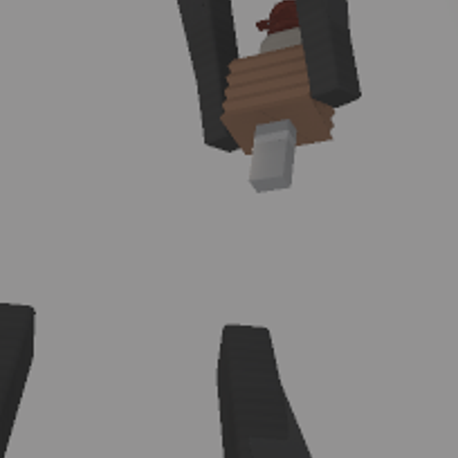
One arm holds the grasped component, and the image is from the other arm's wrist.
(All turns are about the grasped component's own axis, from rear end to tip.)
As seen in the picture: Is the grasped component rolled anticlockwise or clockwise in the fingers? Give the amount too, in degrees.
Clockwise, 14°

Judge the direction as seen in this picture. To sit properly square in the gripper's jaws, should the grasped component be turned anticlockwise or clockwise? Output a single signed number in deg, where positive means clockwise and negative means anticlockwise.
-14
